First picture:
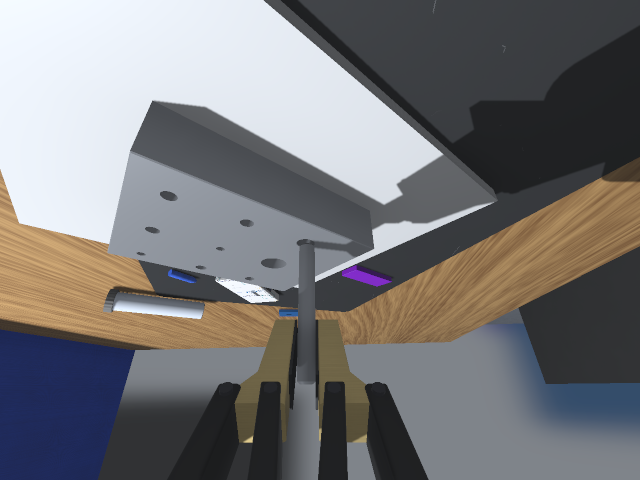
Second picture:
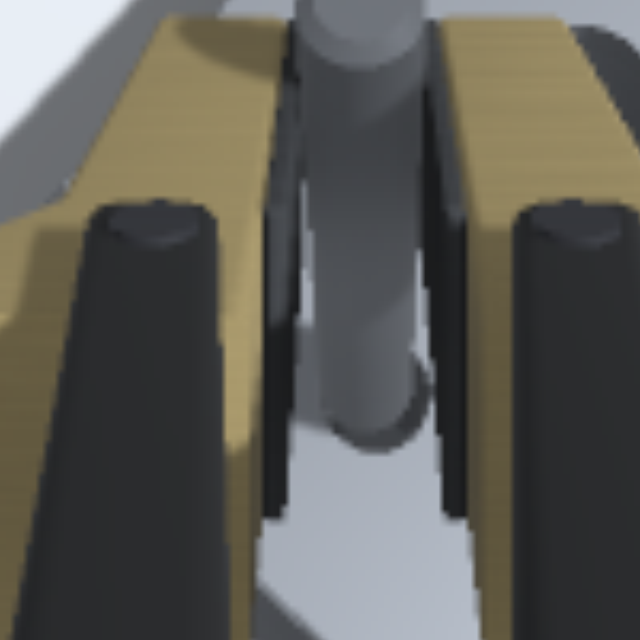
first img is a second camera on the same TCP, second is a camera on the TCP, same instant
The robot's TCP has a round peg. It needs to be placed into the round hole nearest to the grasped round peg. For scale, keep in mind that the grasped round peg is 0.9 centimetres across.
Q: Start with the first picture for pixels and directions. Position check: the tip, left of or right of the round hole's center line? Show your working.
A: Tip at (307, 245), round hole at (305, 243)
Gap along the axis ≈ 1.2 mm
Pushed straight in, it lands at (307, 243)
Its miss has a component of 1.5 px right
Scale that way ≈ 1.71 px/mm
Offset = 1.5 / 1.71 = 0.9 mm
So: Right

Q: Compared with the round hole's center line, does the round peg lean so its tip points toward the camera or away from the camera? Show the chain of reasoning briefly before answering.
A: If it were straight, the round peg would be seen about 63° from end-on
It's seen about 65° from end-on
Its rear end leans 65 - 63 = 2° away from the camera, so its tip points toward the camera
So: Toward

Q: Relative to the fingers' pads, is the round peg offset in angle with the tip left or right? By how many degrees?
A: Left, 1°
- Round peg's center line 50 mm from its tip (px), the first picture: (306, 335)
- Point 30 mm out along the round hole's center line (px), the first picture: (304, 293)
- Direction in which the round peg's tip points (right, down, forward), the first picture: [-0.01, -0.90, 0.44]
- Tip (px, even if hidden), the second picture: (365, 386)
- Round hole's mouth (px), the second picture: (375, 392)
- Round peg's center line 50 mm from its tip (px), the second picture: (362, 144)
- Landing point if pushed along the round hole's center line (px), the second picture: (365, 390)
